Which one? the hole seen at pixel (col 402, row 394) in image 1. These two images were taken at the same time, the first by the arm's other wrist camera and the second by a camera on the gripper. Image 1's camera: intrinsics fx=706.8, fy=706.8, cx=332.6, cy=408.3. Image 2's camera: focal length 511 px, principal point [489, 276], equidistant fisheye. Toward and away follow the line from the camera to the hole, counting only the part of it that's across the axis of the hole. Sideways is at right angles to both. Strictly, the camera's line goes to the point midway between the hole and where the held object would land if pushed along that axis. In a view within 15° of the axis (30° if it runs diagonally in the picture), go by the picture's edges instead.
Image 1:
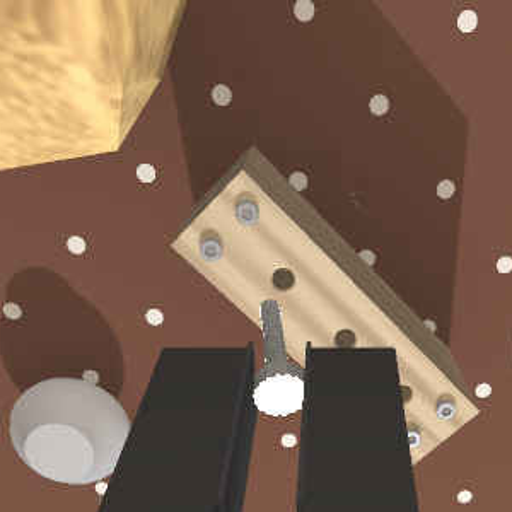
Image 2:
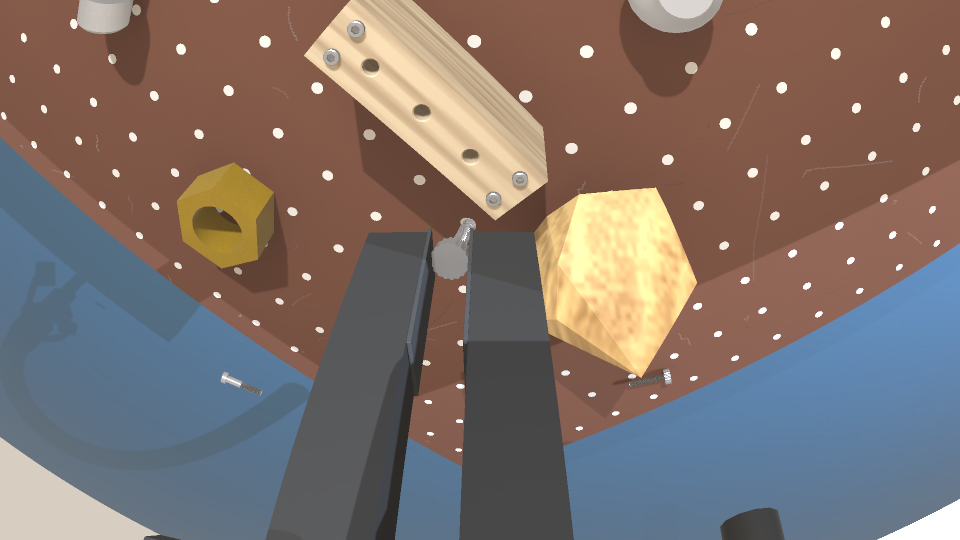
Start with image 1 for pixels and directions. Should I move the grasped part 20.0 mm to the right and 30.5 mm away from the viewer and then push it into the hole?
No. Tilt the grasped part's rear end 3 degrees to the left and 17 degrees toward the viewer, pivoting on its tip. Then make that move, and push it straight in.
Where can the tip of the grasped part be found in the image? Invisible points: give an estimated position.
[269, 306]
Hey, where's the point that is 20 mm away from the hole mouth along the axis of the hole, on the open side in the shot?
[417, 445]
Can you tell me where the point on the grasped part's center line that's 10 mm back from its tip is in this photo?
[275, 348]
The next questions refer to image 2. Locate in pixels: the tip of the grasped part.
[469, 224]
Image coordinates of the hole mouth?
[370, 67]
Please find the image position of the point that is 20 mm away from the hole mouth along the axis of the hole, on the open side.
[345, 100]
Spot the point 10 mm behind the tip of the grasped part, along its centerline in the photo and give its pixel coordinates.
[460, 241]
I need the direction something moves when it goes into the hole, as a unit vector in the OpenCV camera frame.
[0.05, -0.66, 0.75]
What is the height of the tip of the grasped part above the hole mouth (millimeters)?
24.1
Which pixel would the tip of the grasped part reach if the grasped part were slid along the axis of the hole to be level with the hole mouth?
[477, 168]
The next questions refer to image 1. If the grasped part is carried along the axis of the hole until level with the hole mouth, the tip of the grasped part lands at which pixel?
[273, 261]
